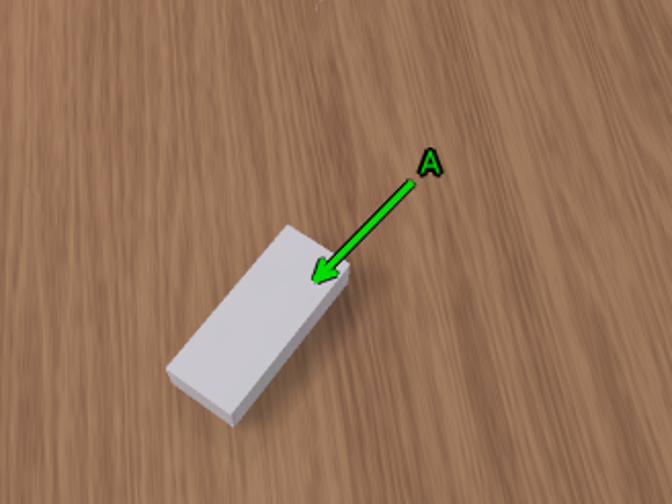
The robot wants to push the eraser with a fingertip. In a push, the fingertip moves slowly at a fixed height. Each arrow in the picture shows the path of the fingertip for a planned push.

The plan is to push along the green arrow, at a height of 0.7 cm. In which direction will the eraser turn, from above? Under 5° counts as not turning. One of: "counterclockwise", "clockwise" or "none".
none
